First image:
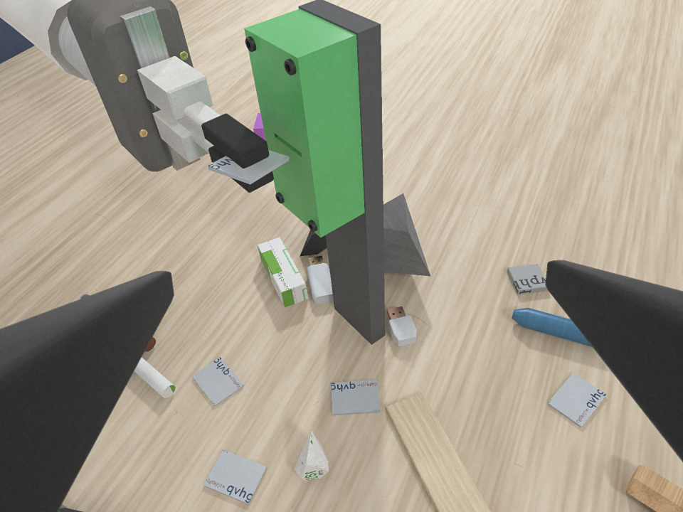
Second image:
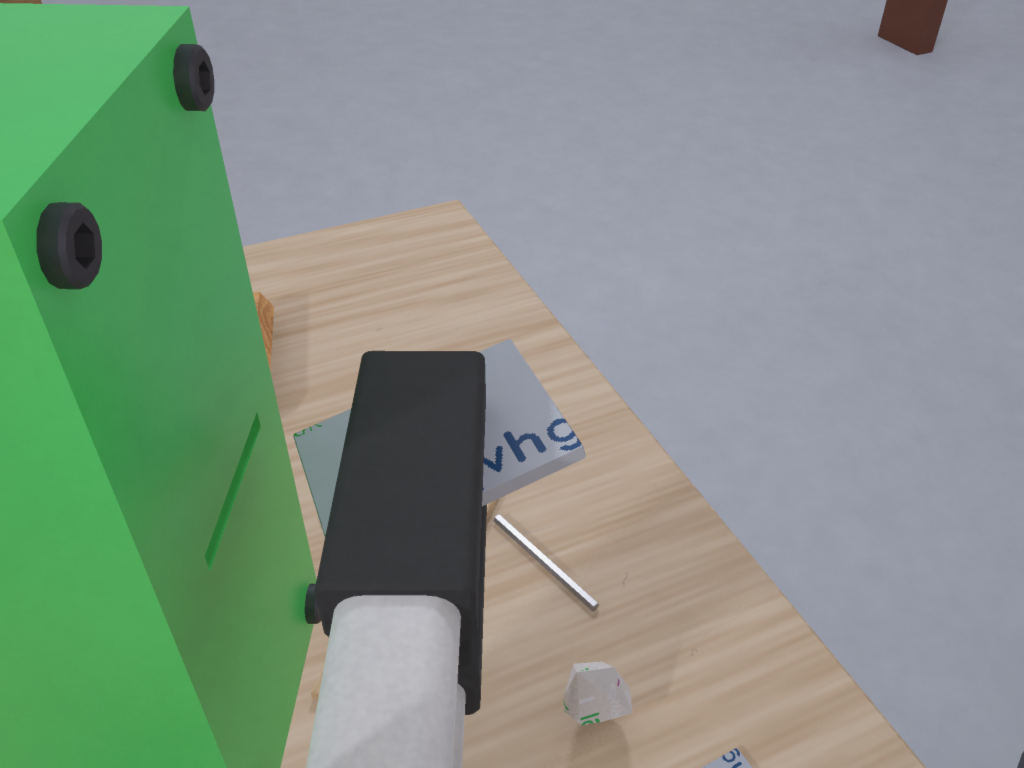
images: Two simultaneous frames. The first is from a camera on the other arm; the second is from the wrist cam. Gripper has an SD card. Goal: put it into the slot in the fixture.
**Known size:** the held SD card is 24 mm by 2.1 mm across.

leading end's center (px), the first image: x=269, y=151
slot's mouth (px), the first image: x=287, y=144
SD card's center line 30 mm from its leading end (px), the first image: x=231, y=173
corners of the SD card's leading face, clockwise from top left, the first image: x=249, y=143, x=289, y=156, x=289, y=160, x=249, y=147
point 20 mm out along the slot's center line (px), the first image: x=253, y=160
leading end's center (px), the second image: x=313, y=499
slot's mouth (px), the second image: x=235, y=485
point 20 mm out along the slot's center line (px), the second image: x=394, y=489
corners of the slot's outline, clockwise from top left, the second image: x=257, y=411, x=260, y=426, x=209, y=571, x=204, y=556
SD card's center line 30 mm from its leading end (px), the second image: x=532, y=400
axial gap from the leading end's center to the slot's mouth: 10 mm
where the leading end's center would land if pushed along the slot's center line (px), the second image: x=232, y=497
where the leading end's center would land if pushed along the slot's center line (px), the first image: x=285, y=143

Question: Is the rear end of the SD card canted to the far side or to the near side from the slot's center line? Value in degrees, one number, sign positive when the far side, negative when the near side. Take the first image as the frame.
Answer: -27

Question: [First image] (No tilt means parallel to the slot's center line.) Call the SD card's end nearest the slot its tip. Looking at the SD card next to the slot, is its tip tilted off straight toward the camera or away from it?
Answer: Its tip is tilted off away from the camera.

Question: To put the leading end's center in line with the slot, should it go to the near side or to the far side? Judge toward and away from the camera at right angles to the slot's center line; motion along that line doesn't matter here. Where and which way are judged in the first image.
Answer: near side

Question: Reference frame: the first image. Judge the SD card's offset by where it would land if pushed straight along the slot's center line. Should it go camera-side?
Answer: Yes.

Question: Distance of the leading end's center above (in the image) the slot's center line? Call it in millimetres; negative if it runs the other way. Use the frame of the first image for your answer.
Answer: 1

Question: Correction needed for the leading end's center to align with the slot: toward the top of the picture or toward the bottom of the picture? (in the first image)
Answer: down

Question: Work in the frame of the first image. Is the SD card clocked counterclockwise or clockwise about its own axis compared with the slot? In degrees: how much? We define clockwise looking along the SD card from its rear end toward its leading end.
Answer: 0 degrees
